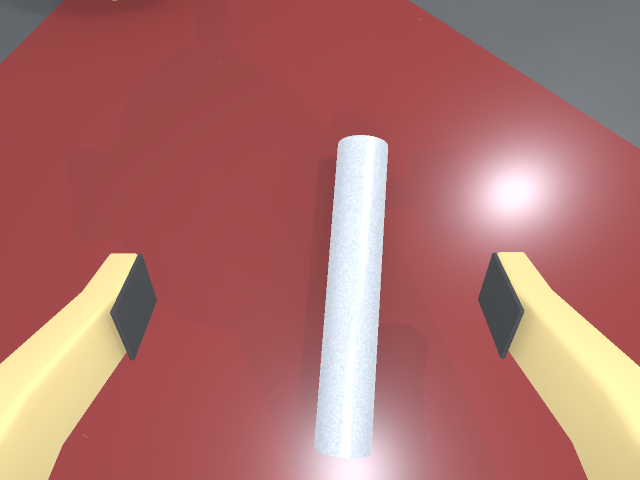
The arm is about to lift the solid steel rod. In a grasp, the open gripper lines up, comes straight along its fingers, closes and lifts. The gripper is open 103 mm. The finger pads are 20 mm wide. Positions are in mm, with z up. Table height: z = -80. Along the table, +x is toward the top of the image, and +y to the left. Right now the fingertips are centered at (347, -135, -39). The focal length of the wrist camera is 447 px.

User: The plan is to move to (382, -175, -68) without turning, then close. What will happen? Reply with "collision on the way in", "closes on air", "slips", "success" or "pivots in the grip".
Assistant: pivots in the grip
